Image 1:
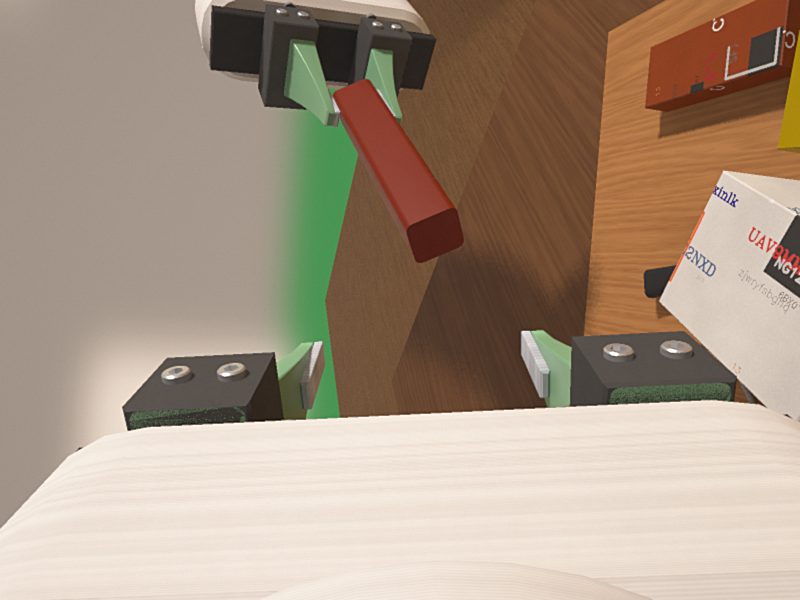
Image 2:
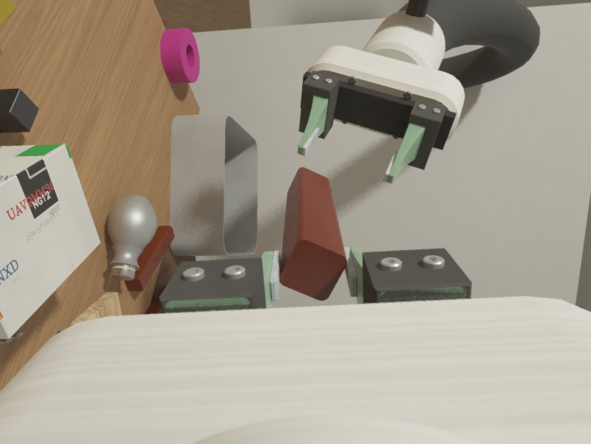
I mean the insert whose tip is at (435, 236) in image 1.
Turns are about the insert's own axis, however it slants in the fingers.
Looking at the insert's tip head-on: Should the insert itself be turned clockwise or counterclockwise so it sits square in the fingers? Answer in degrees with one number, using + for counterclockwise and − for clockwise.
-28
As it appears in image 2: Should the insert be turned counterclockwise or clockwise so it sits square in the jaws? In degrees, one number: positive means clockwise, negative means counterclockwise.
-28
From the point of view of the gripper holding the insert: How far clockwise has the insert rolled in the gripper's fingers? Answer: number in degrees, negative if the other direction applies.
28
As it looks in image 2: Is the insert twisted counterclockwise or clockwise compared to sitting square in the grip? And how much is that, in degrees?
28 degrees clockwise
